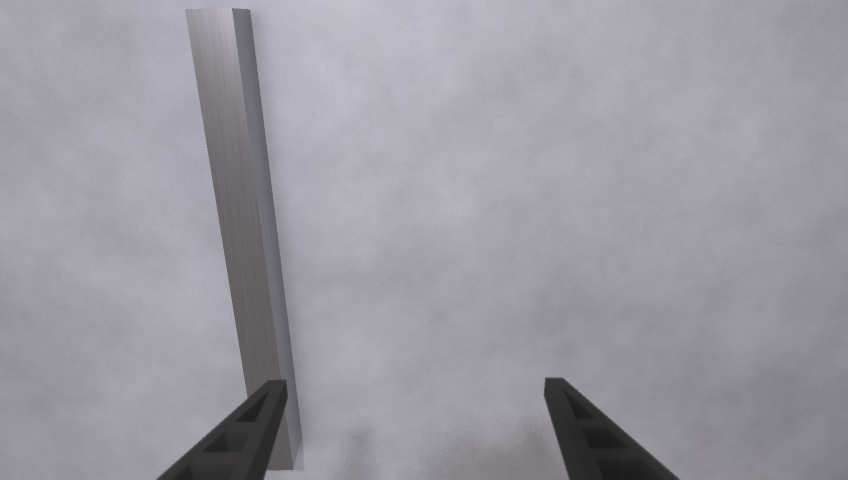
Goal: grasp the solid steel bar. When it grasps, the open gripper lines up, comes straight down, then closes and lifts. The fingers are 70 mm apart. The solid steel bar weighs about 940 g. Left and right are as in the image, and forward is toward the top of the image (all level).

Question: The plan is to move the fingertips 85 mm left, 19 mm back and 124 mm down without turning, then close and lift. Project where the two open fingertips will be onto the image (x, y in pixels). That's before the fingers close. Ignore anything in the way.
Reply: (169, 267) and (313, 266)

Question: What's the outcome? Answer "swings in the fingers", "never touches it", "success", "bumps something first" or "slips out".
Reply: success
